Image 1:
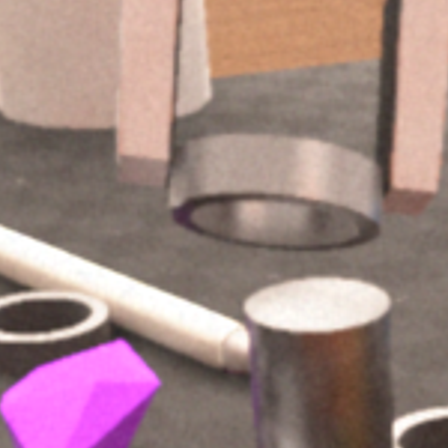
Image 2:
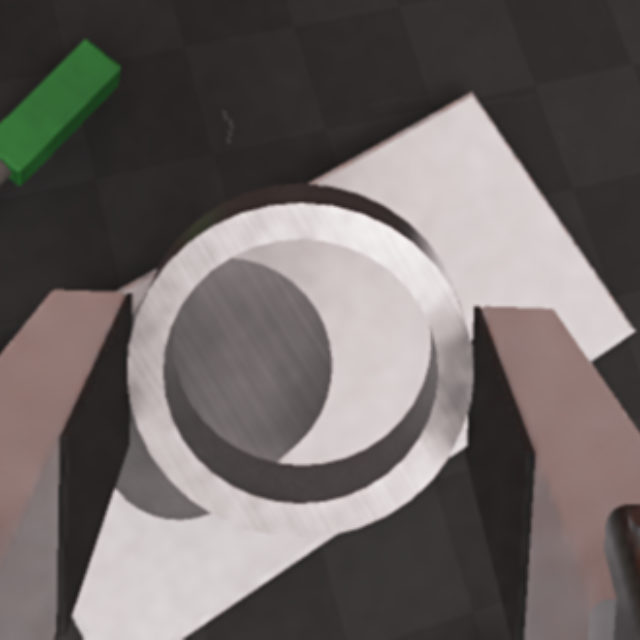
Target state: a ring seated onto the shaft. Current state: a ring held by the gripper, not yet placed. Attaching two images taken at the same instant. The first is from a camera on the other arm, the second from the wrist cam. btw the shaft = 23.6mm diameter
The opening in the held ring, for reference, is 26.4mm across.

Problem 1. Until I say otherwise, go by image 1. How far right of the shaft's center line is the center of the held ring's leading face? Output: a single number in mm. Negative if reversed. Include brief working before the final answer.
Bottom at [275, 224], shaft at [317, 303]
Gap along the axis ≈ 13.5 mm
Pushed straight on, it lands at [281, 305]
Its miss has a component of 36.4 px left
Scale that way ≈ 6.2 px/mm
Offset = 36.4 / 6.2 = 5.9 mm
Answer: -5.9

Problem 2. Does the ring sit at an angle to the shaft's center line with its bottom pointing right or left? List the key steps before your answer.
Bottom at [275, 224]
10 mm back along its center line: [279, 162]
If it were straight, that would be at [271, 161]
The difference has a component of 7.6 px right
At about 6.43 px/mm, that's 7.6 / 6.43 = 1.2 mm
Its rear end leans asin(1.2 / 10) = 7° that way, so its bottom points left
Answer: Left

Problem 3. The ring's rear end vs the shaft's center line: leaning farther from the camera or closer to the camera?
Farther
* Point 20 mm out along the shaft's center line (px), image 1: [310, 182]
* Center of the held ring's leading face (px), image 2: [301, 341]
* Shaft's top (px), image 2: [228, 361]
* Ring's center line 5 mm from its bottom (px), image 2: [301, 358]
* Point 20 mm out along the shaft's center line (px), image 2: [254, 320]
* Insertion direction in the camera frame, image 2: [-0.20, 0.40, 0.90]
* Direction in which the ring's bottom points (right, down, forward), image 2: [-0.01, -0.13, 0.99]
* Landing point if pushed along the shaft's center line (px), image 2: [280, 367]
